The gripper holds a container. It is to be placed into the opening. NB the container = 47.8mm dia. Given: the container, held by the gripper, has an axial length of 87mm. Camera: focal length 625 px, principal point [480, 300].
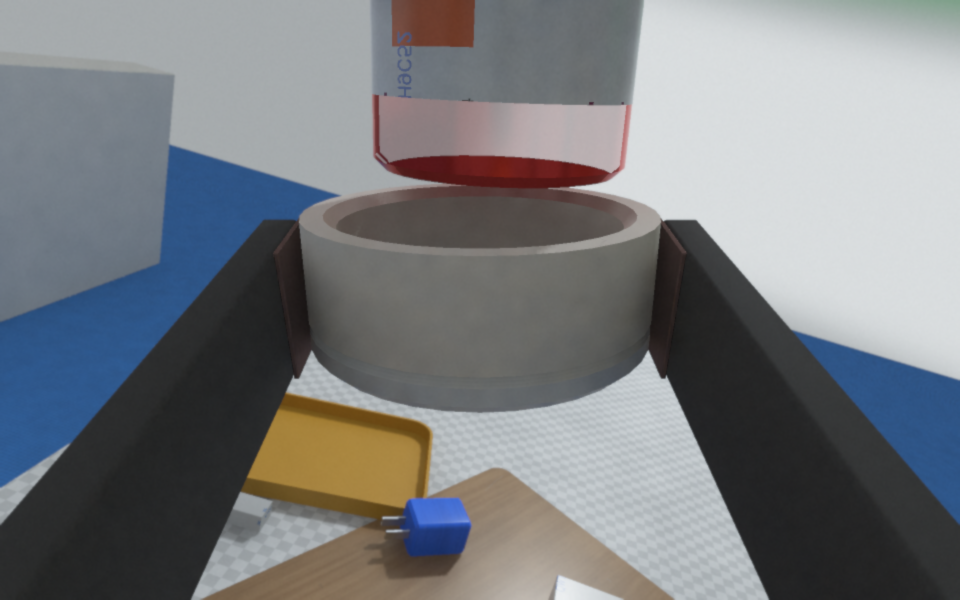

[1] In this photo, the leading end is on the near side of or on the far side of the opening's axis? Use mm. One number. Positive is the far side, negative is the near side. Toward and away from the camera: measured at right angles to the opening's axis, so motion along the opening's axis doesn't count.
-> 13.7
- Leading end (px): [498, 169]
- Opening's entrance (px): [479, 209]
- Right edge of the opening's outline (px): [622, 210]
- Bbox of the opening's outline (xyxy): [335, 187, 624, 244]
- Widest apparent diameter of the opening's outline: 289 px
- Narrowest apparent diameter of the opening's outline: 58 px
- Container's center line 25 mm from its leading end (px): [505, 28]
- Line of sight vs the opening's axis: 79 deg
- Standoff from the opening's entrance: 5.3 mm
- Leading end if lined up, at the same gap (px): [479, 179]
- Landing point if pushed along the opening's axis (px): [498, 196]
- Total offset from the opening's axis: 14.1 mm
